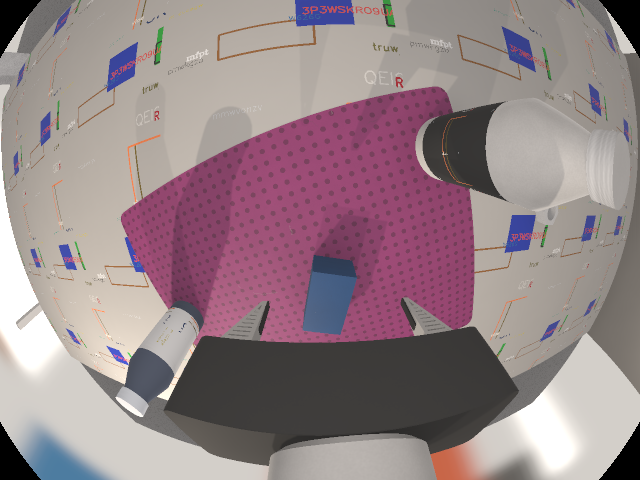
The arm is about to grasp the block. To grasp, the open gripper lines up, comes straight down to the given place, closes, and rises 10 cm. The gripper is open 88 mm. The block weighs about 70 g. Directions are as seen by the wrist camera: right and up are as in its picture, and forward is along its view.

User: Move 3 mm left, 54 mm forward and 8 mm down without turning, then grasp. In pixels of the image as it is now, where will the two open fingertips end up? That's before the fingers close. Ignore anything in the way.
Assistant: (279, 295) and (377, 293)

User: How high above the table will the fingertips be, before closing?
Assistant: 25 mm

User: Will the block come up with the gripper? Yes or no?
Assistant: Yes

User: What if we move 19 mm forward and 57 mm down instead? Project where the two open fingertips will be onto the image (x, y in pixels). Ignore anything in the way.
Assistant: (278, 363) and (387, 360)

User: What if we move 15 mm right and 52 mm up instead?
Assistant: (290, 225) and (422, 224)

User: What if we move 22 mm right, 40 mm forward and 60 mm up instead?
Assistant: (305, 217) and (409, 217)

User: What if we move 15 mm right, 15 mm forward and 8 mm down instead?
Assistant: (295, 309) and (412, 304)

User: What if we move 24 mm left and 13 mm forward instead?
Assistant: (242, 297) and (363, 297)

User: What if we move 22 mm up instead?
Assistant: (268, 271) and (402, 268)
